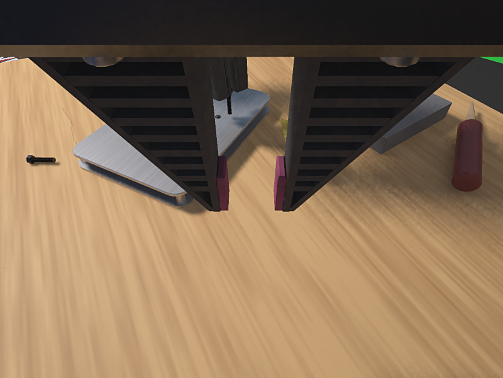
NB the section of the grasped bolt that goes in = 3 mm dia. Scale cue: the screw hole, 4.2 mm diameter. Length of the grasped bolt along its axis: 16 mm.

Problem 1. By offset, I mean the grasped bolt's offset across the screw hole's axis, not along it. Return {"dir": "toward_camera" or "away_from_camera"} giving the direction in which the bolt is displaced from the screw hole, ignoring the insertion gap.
{"dir": "toward_camera"}
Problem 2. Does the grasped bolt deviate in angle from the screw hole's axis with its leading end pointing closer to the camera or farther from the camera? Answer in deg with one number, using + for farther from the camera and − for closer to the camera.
-20
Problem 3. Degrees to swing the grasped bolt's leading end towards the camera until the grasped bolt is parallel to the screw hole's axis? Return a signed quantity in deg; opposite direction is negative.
-20
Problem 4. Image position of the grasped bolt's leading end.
(229, 114)
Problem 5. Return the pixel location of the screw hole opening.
(218, 116)
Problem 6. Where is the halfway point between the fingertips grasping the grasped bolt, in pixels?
(229, 92)
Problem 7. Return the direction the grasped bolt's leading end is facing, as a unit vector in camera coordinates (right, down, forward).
[0.04, 0.90, 0.44]
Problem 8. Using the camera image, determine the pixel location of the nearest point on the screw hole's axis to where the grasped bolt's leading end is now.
(217, 113)
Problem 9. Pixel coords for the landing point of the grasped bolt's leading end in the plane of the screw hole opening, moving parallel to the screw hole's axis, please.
(230, 117)
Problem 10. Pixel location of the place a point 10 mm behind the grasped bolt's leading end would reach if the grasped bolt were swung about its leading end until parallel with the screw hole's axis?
(228, 100)
